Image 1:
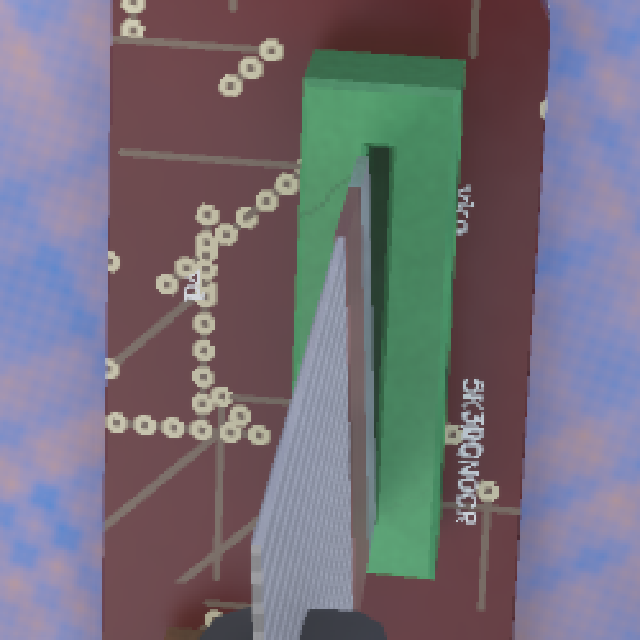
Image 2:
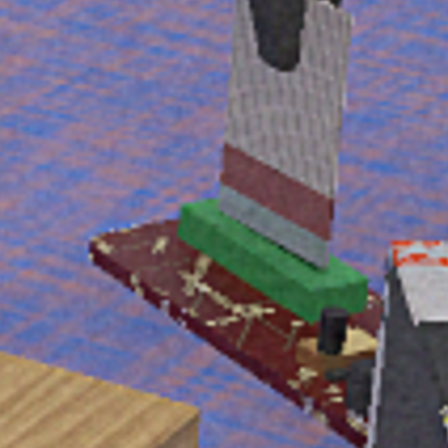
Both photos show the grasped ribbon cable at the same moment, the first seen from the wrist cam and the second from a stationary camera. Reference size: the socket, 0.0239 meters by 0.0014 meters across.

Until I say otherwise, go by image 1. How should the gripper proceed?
Roll the grasped ribbon cable 3 degrees clockwise, as seen from its rear end. Then slide it straight in.
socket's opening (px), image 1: [369, 338]
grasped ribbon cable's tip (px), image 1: [366, 340]
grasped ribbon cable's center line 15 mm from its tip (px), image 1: [332, 496]
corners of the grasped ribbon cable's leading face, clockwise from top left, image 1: [357, 161], [369, 161], [375, 513], [364, 512]
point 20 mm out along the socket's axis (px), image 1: [322, 557]
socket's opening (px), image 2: [272, 238]
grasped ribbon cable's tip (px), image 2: [271, 238]
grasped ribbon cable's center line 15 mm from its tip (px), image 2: [281, 134]
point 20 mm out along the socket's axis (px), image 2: [285, 99]
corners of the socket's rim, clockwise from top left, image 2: [219, 208], [227, 207], [328, 270], [319, 272]
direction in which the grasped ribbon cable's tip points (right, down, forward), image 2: [-0.04, 0.87, 0.49]
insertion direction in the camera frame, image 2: [-0.04, 0.87, 0.49]
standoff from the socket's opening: 0 mm
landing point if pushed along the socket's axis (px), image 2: [271, 239]
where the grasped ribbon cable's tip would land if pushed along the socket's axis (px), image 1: [366, 339]
